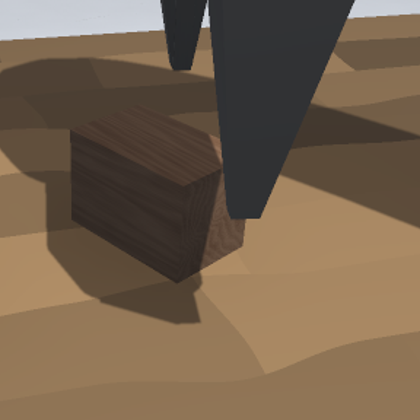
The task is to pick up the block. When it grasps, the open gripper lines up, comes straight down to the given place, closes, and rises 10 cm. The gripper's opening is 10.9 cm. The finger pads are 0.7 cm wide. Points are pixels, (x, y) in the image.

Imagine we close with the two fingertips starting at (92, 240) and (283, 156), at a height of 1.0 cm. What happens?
It's held firmly, and lifts cleanly.
